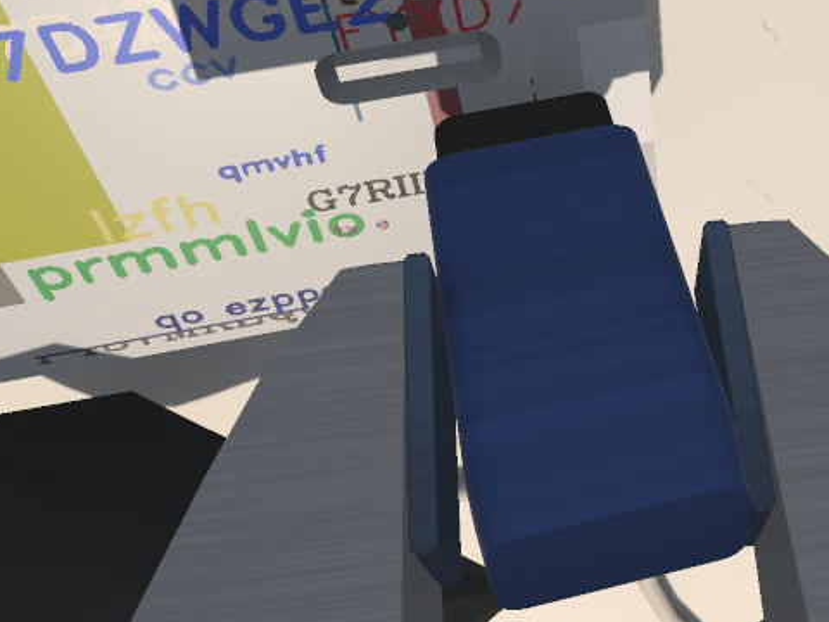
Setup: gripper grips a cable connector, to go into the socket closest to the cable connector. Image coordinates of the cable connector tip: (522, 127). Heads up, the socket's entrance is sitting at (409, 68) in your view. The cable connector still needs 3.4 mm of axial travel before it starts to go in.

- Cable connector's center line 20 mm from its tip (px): (556, 272)
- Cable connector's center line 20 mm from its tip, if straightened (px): (546, 284)
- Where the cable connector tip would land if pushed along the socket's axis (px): (518, 103)
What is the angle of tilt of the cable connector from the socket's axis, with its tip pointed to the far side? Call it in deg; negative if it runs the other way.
4
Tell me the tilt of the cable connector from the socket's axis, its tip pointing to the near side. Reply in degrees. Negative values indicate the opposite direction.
-4
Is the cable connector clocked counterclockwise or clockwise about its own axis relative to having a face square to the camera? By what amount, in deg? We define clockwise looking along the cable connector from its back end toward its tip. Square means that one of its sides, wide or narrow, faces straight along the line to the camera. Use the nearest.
4° clockwise
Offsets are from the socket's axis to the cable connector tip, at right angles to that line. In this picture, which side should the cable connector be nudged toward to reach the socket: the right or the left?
It should be nudged toward the left.
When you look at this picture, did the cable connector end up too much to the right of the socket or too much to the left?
right
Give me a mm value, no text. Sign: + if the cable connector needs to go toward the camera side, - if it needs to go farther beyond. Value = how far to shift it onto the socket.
6.9
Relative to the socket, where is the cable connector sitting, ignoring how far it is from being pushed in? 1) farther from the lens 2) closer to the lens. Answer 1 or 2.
1
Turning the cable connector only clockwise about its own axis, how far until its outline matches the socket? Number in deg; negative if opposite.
-2
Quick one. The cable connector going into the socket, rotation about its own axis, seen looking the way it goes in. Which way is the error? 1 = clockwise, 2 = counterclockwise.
1
